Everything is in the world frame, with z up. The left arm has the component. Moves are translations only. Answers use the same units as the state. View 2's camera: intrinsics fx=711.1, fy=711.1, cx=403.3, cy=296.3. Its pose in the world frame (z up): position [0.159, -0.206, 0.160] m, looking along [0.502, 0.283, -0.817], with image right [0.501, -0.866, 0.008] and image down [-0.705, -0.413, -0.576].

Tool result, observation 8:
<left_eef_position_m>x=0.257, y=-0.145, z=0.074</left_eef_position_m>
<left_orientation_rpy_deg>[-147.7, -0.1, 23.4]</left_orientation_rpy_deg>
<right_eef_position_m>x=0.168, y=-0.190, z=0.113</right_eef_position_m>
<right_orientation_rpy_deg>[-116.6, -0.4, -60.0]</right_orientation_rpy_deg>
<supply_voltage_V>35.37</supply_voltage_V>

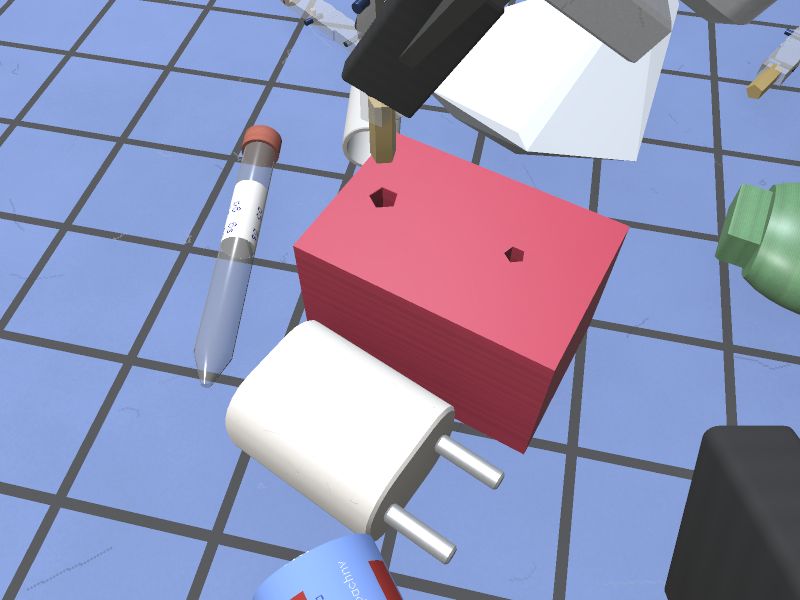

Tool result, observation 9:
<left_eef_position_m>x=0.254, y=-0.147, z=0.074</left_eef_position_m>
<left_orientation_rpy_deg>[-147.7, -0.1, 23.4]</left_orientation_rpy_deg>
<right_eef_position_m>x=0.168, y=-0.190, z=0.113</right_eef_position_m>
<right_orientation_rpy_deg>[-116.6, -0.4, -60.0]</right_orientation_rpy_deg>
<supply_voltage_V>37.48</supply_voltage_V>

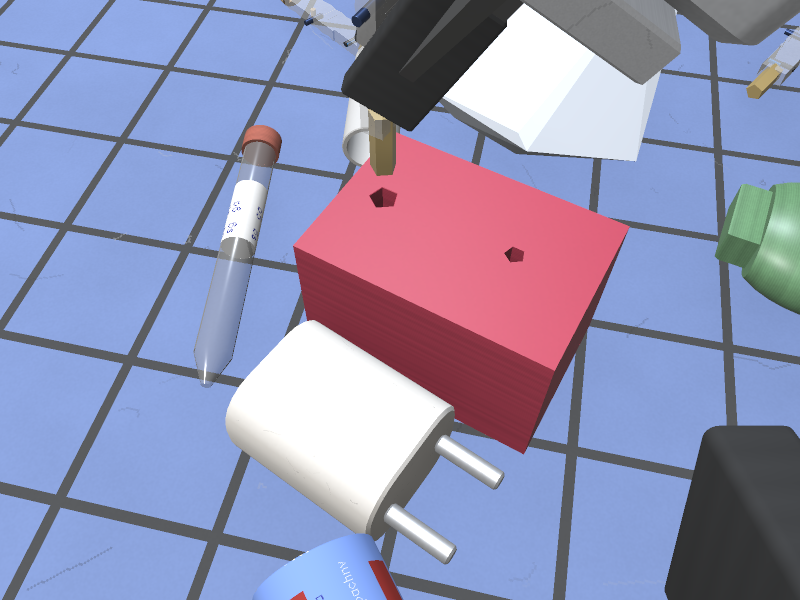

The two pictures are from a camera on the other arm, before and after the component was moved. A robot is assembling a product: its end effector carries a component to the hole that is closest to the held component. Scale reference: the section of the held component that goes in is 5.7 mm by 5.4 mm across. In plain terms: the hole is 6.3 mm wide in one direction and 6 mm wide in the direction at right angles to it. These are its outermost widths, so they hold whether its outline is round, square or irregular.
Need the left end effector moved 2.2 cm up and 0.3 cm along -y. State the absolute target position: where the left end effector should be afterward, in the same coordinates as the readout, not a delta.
x=0.254, y=-0.150, z=0.096
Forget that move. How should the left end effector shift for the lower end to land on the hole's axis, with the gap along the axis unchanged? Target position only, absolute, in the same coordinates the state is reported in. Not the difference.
x=0.254, y=-0.147, z=0.074
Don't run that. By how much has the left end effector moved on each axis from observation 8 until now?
x=-0.003, y=-0.002, z=0.000
